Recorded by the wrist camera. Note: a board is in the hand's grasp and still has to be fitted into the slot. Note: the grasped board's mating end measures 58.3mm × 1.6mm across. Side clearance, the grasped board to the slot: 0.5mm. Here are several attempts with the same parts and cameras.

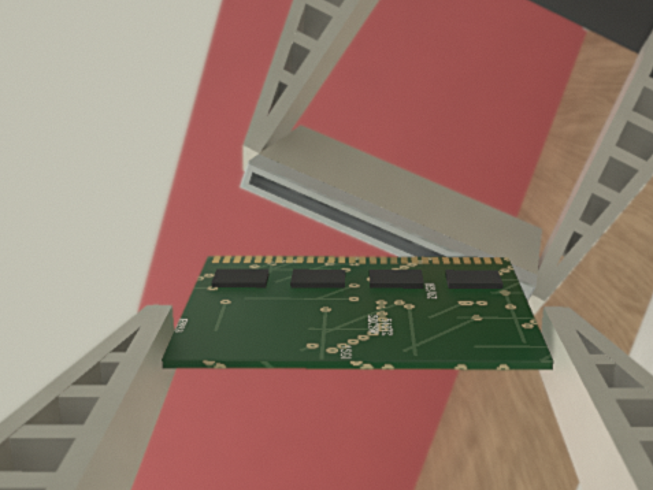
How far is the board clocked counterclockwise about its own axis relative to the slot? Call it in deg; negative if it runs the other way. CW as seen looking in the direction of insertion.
20
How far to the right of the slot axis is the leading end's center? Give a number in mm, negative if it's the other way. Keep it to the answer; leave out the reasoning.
-4
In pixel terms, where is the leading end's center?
(358, 259)
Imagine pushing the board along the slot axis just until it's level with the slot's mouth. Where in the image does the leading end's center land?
(366, 247)
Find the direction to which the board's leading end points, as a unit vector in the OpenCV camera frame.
[0.00, -0.40, 0.92]

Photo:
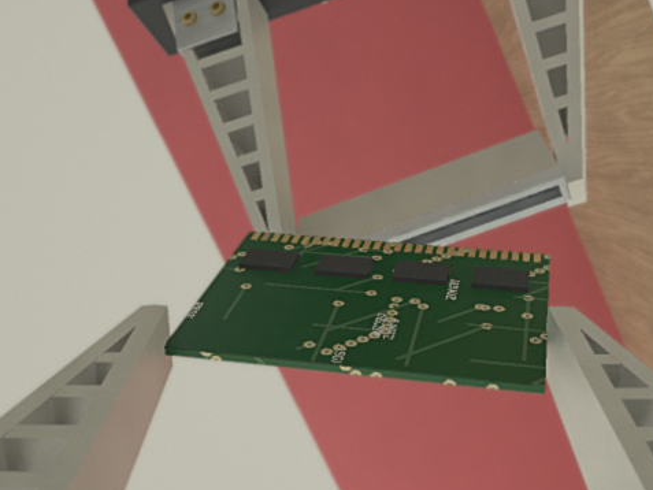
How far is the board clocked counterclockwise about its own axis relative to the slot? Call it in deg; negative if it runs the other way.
-22
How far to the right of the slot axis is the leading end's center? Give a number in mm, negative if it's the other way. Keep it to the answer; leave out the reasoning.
-6
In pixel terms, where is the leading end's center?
(395, 245)
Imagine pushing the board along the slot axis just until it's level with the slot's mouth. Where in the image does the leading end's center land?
(395, 219)
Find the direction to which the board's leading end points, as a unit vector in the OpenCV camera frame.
[0.19, -0.48, 0.86]

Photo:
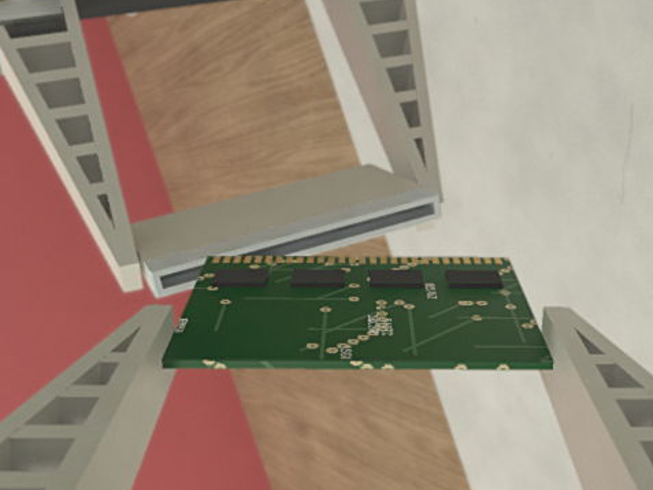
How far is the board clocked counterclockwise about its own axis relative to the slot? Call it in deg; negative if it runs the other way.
-9
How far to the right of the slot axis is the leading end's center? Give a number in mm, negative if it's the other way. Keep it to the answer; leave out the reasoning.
7
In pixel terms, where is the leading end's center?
(358, 259)
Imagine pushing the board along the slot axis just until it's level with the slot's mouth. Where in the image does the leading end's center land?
(336, 244)
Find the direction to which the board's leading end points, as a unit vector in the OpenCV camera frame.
[0.00, -0.40, 0.92]

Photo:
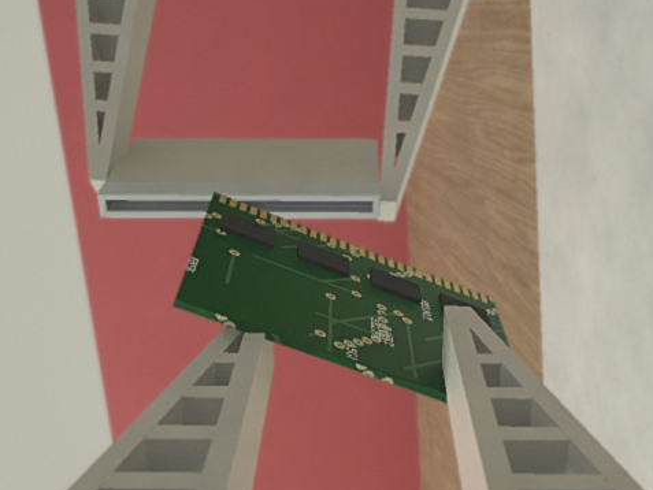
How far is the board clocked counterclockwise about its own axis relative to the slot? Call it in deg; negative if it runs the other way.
-23
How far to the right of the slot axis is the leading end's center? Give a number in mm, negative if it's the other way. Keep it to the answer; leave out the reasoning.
25
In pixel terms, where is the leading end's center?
(356, 249)
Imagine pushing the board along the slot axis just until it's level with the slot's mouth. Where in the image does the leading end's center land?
(356, 195)
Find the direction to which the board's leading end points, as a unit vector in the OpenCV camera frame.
[-0.02, -0.46, 0.89]

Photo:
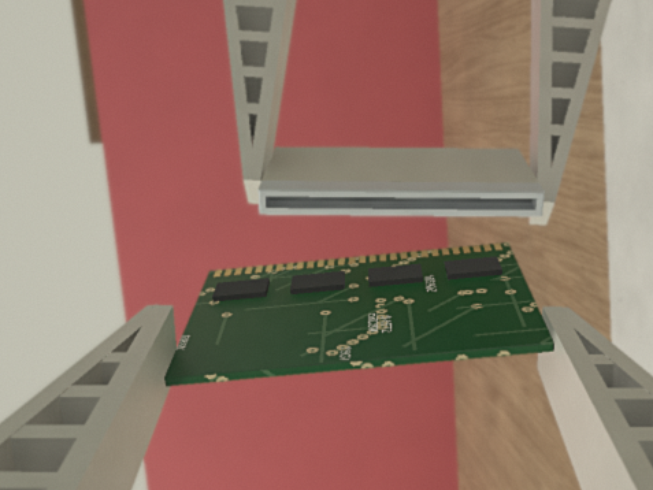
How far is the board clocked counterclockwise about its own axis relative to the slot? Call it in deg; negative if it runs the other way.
6
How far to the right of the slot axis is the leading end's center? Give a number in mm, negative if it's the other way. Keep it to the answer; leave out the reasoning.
-9
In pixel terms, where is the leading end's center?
(358, 259)
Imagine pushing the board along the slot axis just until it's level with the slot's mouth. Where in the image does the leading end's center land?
(359, 217)
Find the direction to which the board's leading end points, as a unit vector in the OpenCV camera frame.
[0.00, -0.40, 0.92]

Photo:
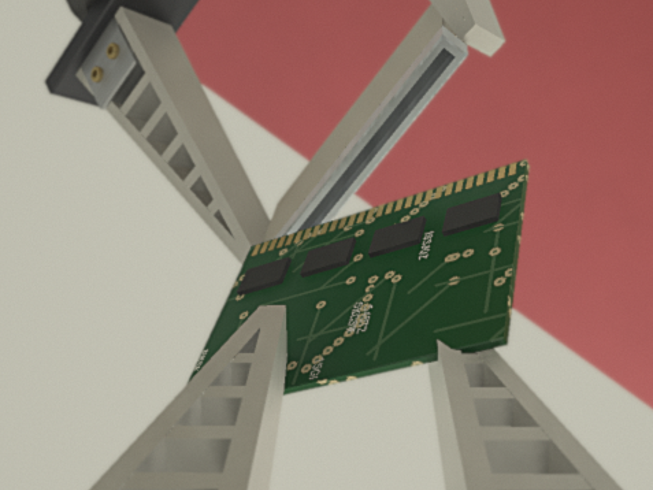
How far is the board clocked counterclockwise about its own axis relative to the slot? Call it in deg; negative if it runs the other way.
-27
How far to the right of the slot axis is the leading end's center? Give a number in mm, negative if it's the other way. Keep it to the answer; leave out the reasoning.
7
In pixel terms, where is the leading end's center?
(380, 208)
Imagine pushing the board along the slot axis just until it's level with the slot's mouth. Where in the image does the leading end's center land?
(382, 195)
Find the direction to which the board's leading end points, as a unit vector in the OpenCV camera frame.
[0.20, -0.67, 0.72]

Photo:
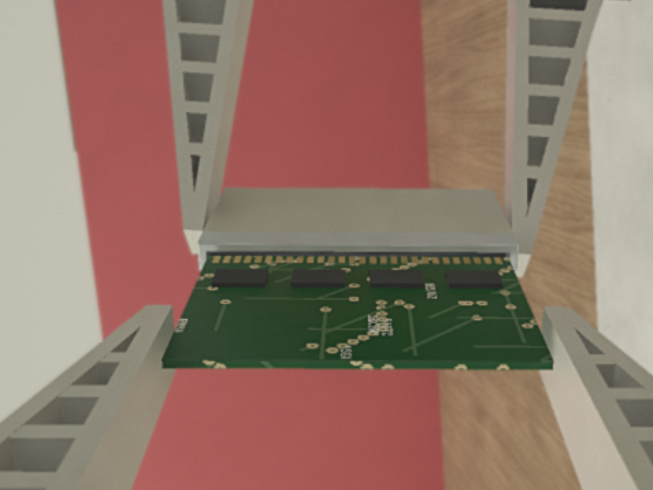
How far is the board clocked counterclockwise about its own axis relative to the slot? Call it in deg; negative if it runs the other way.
0
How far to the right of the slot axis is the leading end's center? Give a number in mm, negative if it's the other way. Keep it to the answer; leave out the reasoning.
0
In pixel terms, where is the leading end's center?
(358, 259)
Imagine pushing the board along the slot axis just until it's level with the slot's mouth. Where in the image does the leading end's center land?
(358, 258)
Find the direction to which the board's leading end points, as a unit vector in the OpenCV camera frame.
[0.00, -0.40, 0.92]

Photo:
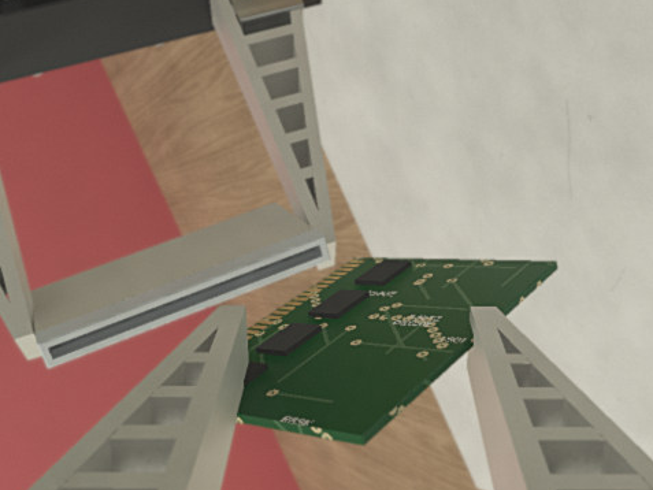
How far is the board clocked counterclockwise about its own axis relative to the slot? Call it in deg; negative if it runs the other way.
-2
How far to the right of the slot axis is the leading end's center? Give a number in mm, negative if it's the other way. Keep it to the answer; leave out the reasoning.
8
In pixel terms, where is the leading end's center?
(262, 322)
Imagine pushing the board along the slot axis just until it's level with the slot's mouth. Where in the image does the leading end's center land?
(230, 284)
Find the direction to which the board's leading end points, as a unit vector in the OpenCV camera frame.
[-0.78, -0.06, 0.62]
